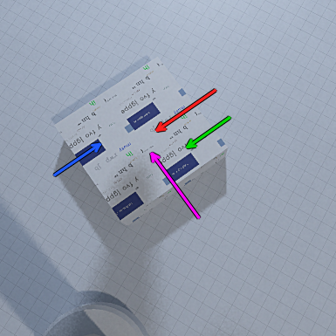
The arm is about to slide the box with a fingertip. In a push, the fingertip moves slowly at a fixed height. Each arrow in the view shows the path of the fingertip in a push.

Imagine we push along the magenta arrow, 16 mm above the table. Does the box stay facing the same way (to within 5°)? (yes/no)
yes
